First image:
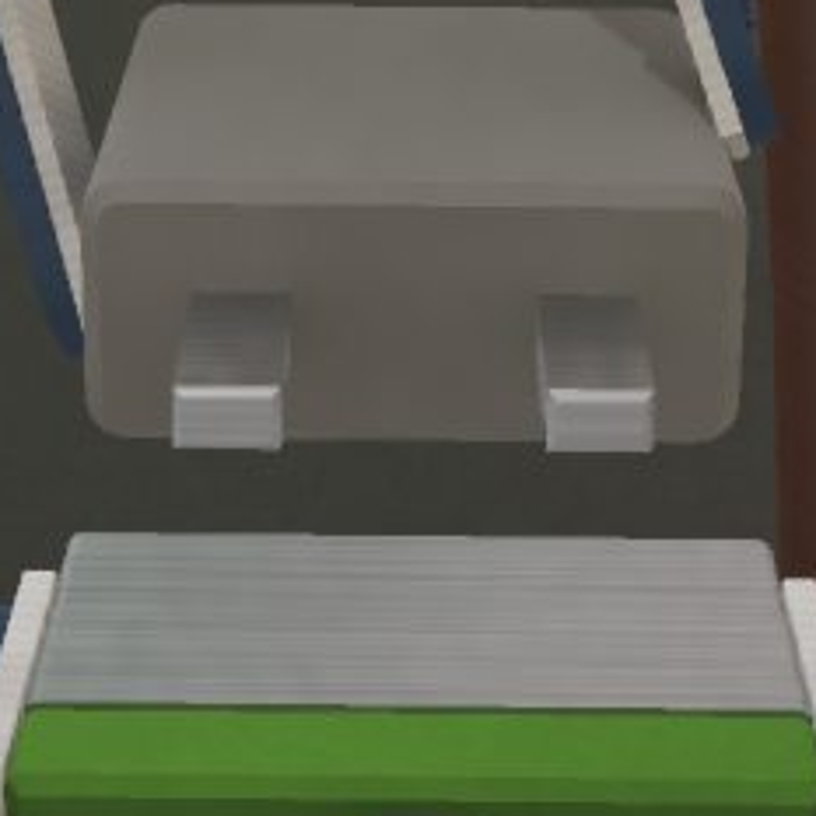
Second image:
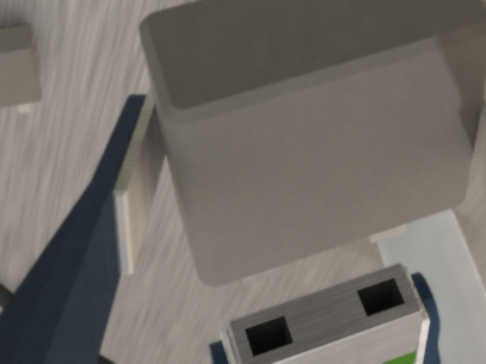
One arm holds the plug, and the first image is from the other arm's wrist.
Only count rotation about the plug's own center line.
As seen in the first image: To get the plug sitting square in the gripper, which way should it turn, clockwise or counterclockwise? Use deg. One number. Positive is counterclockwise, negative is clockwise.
20
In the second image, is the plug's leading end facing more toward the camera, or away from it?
away
